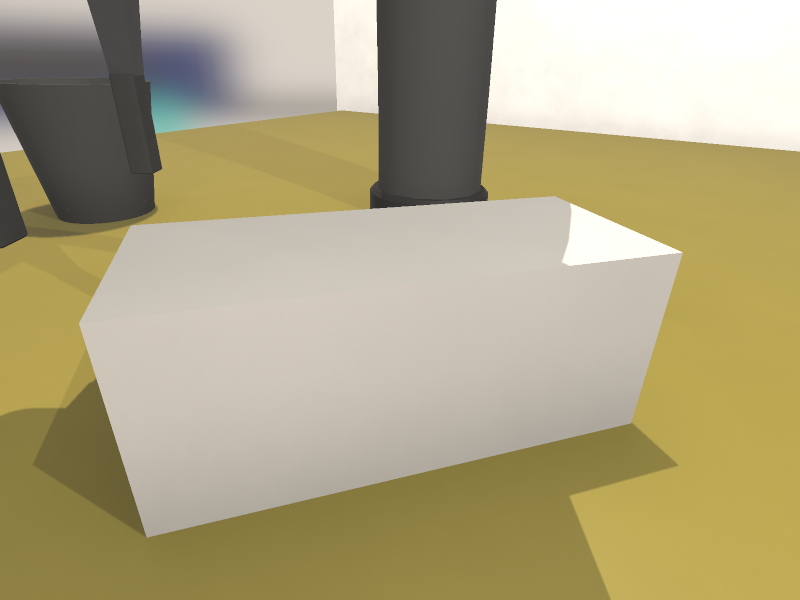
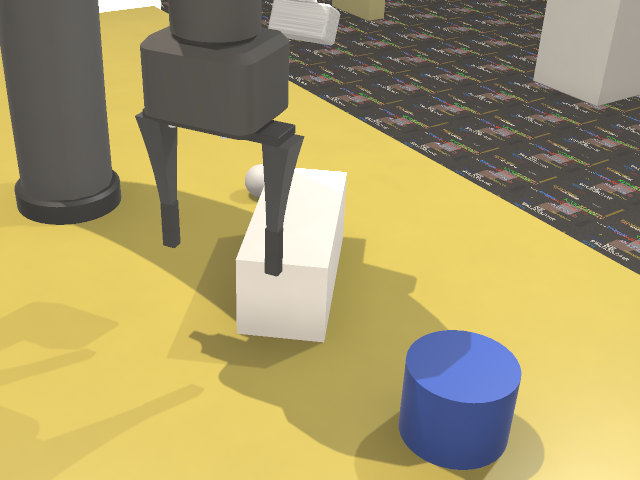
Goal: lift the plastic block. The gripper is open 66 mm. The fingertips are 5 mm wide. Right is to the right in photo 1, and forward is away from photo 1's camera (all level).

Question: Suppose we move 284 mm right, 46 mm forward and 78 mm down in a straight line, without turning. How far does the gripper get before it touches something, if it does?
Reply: About 27 mm
